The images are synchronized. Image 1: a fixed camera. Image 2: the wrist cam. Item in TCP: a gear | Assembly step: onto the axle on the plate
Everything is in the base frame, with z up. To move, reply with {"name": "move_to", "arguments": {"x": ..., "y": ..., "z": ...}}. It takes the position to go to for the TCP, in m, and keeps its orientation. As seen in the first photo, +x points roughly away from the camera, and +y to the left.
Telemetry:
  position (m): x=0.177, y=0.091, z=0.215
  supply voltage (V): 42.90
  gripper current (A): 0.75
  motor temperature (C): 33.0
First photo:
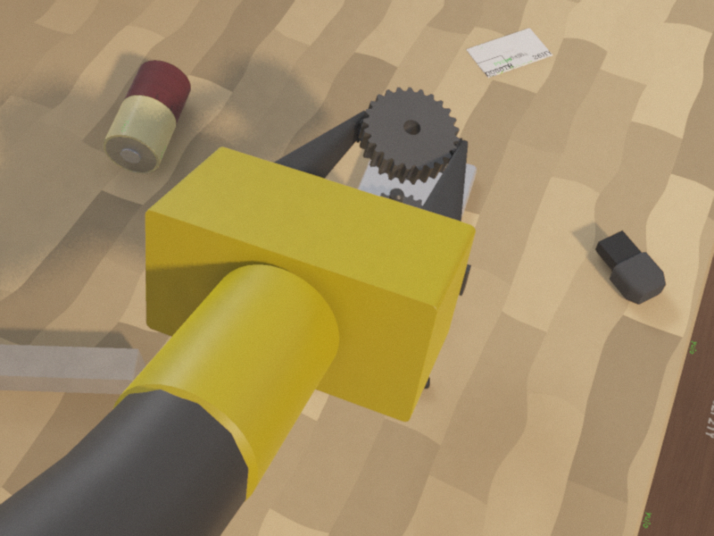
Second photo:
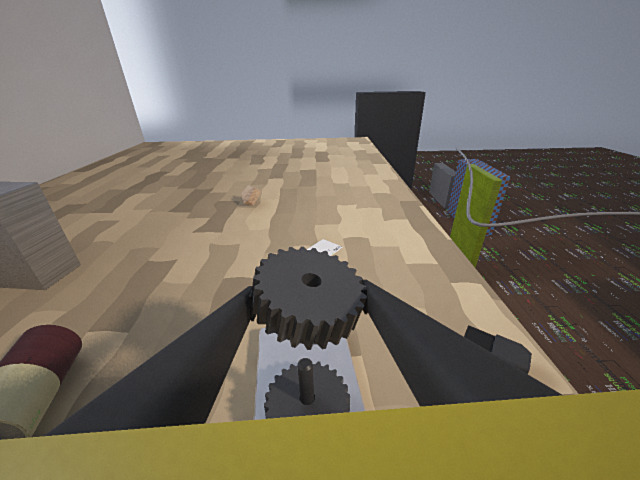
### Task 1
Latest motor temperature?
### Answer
33.0 C
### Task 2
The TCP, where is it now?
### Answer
x=0.177, y=0.091, z=0.215
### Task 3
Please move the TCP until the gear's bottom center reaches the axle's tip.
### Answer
{"name": "move_to", "arguments": {"x": 0.176, "y": 0.093, "z": 0.179}}
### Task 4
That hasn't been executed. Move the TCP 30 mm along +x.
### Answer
{"name": "move_to", "arguments": {"x": 0.207, "y": 0.091, "z": 0.215}}
